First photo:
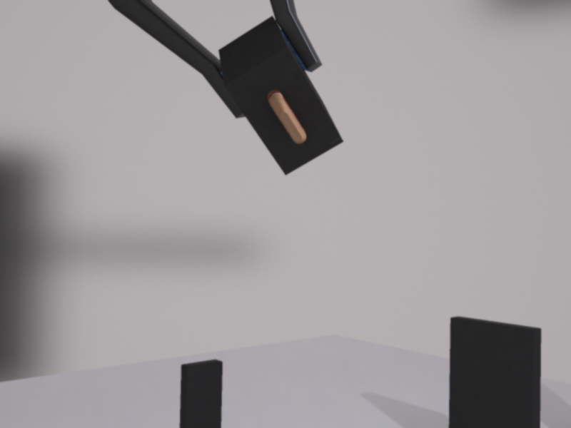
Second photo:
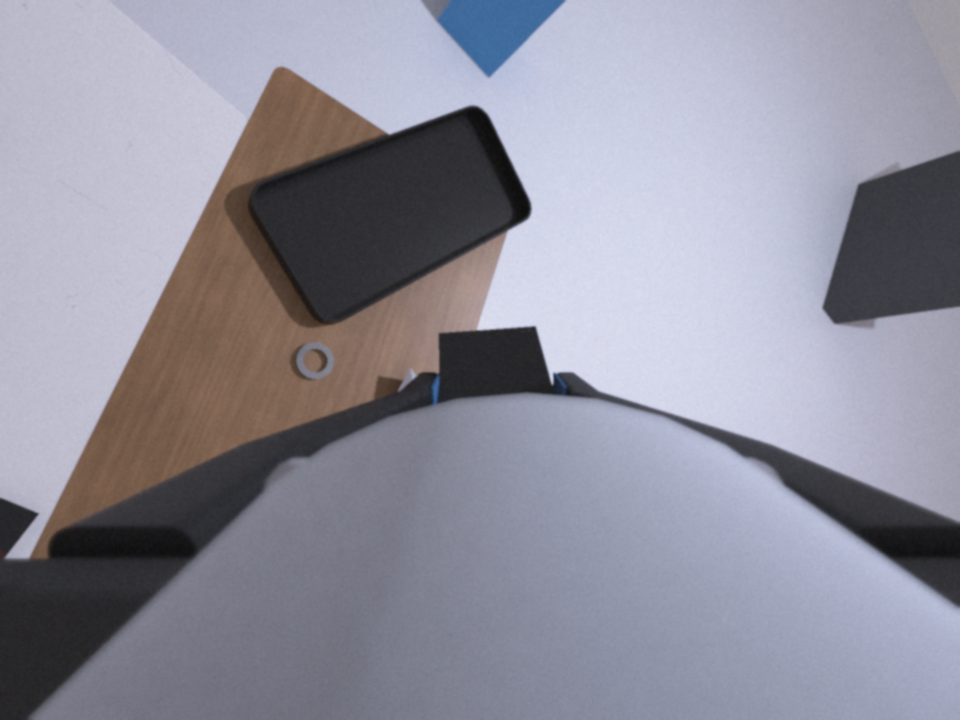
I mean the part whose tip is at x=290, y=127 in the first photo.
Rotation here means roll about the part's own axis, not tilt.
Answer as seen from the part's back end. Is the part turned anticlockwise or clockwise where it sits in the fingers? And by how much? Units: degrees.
Anticlockwise, 4.3°

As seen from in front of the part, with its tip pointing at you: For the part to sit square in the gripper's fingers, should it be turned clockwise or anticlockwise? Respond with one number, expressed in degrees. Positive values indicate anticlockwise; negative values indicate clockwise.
4.3

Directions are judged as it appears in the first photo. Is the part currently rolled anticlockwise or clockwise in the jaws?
Clockwise

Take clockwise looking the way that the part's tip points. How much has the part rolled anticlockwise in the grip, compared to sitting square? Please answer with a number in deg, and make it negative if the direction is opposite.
4.3
